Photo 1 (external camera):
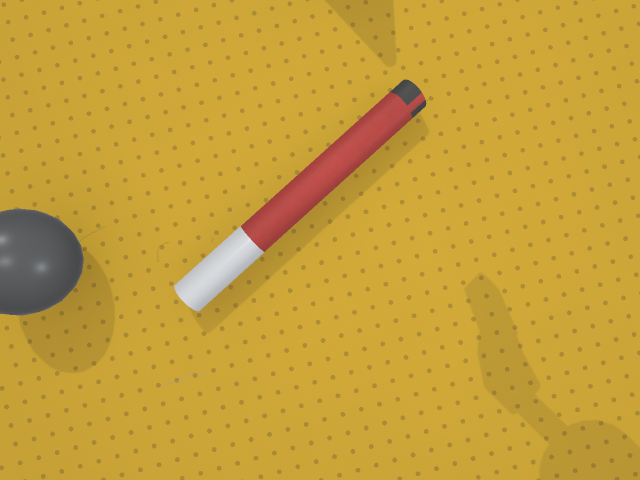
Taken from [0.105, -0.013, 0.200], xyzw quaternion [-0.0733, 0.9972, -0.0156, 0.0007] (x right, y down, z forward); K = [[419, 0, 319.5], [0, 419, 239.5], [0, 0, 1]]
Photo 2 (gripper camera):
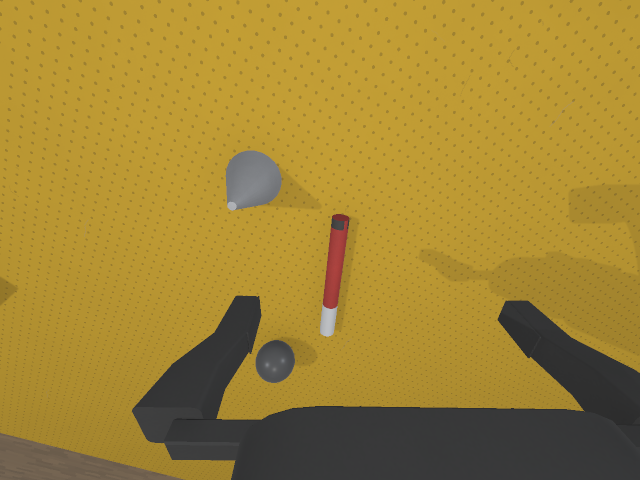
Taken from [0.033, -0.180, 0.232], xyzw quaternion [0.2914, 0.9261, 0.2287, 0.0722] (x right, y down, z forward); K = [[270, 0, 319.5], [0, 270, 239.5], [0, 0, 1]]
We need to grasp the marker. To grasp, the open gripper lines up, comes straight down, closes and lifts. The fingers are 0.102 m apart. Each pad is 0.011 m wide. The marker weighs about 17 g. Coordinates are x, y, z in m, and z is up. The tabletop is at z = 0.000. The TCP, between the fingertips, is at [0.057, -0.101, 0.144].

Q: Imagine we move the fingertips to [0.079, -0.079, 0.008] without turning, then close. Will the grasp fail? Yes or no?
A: No
